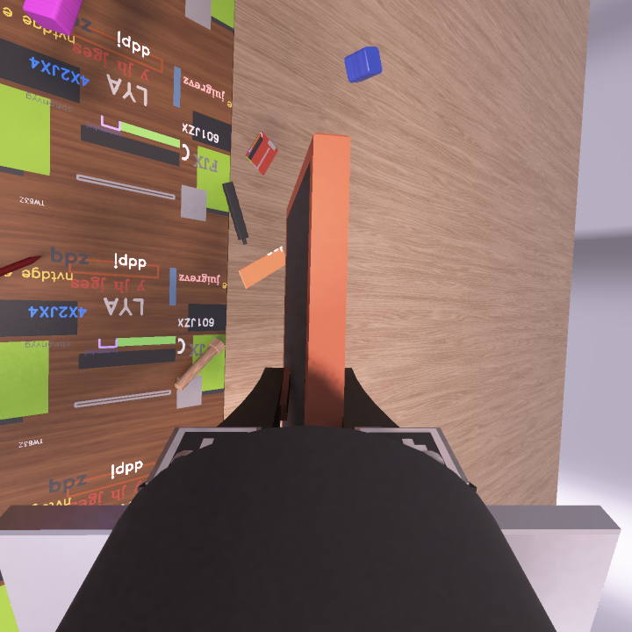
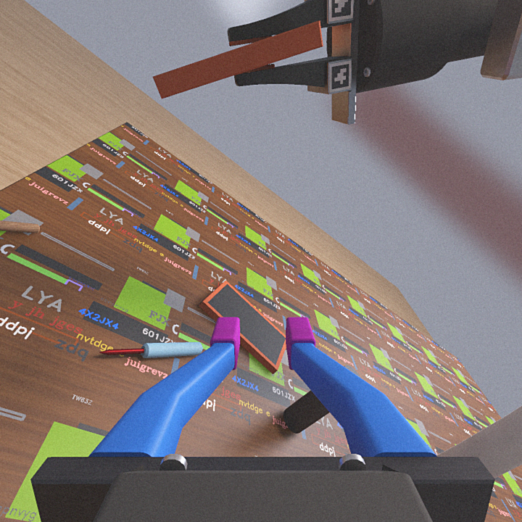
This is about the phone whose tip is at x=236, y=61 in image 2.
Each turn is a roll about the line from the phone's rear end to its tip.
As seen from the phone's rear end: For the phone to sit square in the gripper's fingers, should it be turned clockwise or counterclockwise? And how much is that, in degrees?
Counterclockwise, 8.1°
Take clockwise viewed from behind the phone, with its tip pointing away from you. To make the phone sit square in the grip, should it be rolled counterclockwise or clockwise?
Counterclockwise
